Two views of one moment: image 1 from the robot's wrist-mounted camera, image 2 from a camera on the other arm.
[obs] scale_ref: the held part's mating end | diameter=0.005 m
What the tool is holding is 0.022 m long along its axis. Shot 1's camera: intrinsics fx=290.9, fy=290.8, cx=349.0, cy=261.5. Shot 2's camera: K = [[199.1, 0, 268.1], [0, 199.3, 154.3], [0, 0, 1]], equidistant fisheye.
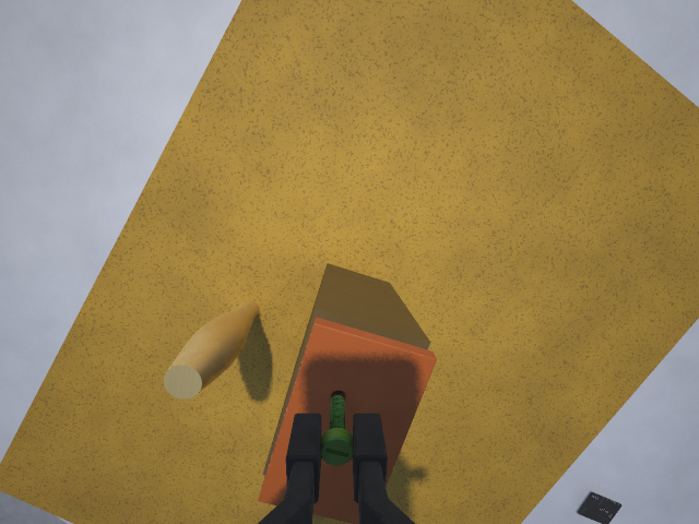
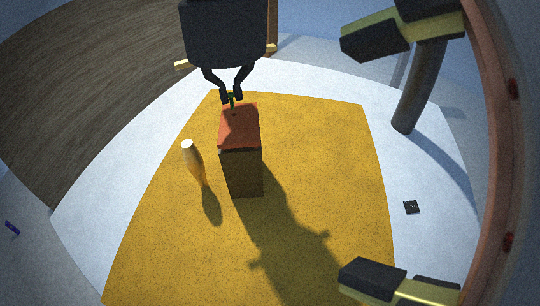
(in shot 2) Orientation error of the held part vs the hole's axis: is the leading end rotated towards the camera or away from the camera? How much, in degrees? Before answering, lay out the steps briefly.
If it were straight, the held part would be seen about 56° from end-on
It's seen about 56° from end-on
Its back end leans 56 - 56 = 0°
Answer: 0°
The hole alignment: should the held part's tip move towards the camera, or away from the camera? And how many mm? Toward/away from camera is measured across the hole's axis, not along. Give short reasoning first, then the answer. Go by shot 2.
Shot 2: leading end at (232, 108), hole at (233, 114)
Shot 1: leading end at (337, 401), hole at (338, 398)
Let g be the gap along the axis, d the offset away from shot 2's camera, and s the offset to the right in shot 2
s ≈ -0.8 mm
In shot 2 it looks 7.8 mm out along the axis: 0.81 g + 0.59 d = 7.8
In shot 1 it looks 0.9 mm out along the axis: 0.57 g - 0.81 d + 0.14 s = 0.9
Solving: g = 7.0 mm, d = 3.7 mm
Answer: 3.7 mm towards
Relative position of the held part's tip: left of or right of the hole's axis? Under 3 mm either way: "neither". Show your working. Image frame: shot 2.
Leading end at (232, 108), hole at (233, 114)
Gap along the axis ≈ 7.0 mm
Pushed straight in, it lands at (233, 112)
Its miss has a component of 0.6 px left
Scale that way ≈ 0.78 px/mm
Offset = 0.6 / 0.78 = 0.8 mm
Answer: neither
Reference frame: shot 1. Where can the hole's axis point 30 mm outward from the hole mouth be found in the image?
(337, 467)
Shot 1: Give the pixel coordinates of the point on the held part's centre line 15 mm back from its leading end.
(337, 433)
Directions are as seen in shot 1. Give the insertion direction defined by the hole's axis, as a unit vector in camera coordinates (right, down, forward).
[-0.03, -0.17, 0.98]
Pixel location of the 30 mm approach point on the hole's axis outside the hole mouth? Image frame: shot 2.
(231, 94)
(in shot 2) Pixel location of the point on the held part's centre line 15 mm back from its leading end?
(231, 98)
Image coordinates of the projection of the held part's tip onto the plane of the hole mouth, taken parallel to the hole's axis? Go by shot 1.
(338, 389)
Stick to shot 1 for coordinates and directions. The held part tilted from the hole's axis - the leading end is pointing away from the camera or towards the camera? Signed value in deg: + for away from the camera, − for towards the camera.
0
